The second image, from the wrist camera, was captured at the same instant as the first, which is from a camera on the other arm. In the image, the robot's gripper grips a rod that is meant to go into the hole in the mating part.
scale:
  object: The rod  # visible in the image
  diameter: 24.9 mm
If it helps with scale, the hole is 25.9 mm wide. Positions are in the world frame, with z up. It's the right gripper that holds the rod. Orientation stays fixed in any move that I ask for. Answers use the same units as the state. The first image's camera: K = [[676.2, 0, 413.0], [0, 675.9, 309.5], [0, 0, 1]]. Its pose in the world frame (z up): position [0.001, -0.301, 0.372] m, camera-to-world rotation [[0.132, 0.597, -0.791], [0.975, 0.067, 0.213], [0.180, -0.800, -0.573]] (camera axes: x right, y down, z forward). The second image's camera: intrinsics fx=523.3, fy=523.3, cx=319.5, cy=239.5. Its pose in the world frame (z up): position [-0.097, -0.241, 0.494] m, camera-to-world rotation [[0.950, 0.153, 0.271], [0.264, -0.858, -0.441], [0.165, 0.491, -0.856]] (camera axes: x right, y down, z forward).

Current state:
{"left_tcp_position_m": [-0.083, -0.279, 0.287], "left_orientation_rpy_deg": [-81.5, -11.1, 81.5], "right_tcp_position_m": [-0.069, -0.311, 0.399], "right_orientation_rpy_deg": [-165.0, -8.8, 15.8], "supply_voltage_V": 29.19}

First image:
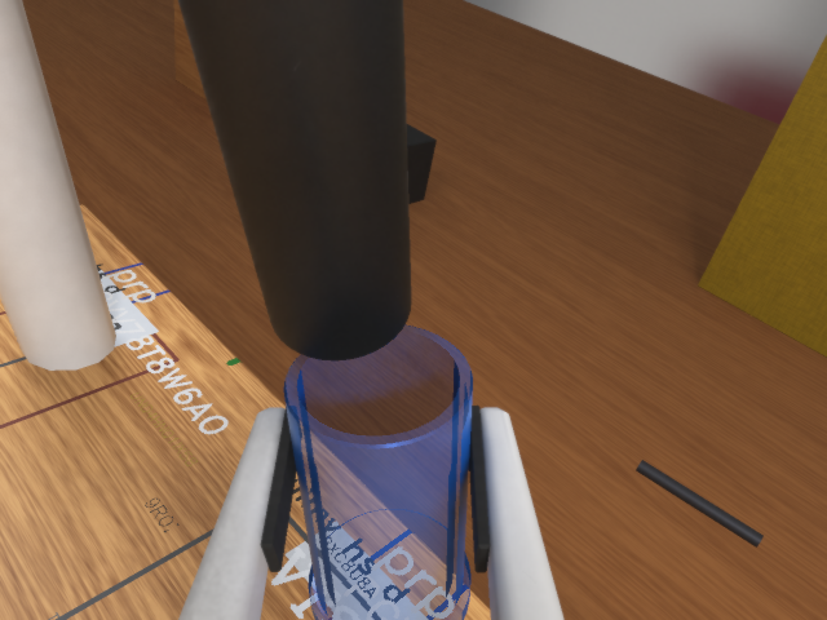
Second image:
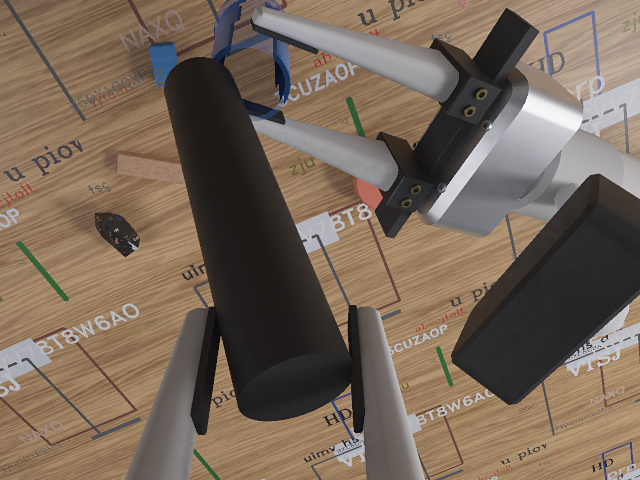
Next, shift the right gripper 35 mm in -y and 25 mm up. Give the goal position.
[-0.069, -0.346, 0.424]

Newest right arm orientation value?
[-165.0, -8.8, 15.8]

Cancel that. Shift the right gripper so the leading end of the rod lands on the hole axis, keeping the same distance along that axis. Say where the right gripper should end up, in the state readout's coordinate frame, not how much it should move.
[-0.053, -0.306, 0.401]
